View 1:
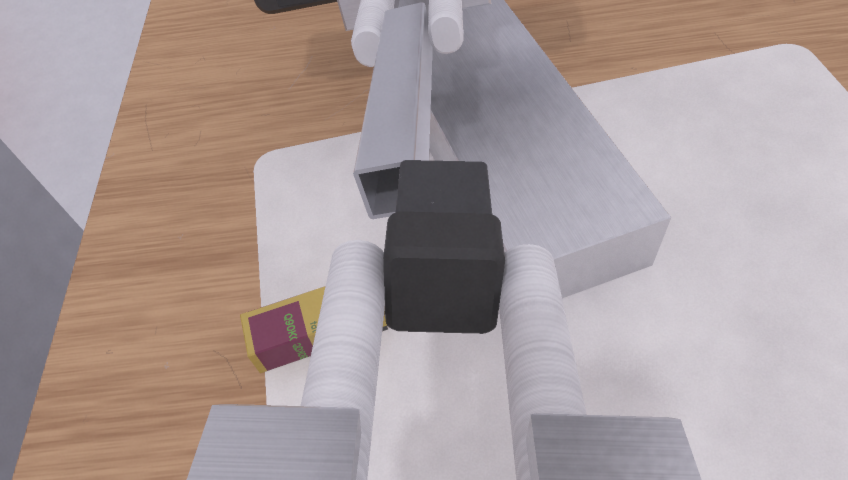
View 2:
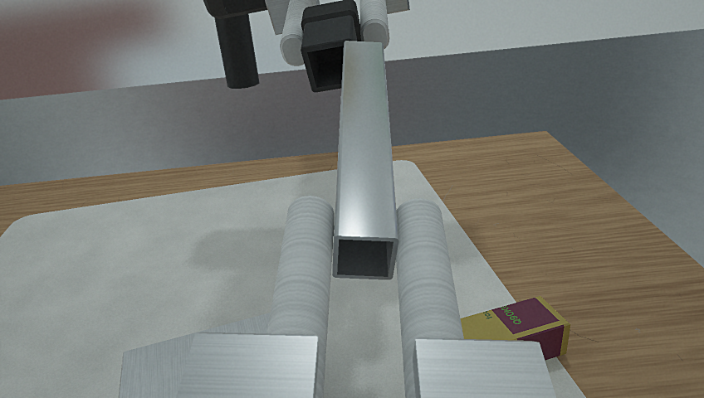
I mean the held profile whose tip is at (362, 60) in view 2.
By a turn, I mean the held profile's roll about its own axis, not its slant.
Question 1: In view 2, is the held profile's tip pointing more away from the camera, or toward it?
away
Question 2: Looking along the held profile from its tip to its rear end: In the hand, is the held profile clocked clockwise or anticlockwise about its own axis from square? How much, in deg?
2° anticlockwise
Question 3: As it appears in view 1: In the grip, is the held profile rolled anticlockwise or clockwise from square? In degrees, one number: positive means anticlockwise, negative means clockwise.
+2
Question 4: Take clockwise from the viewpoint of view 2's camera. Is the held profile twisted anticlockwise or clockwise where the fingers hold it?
clockwise
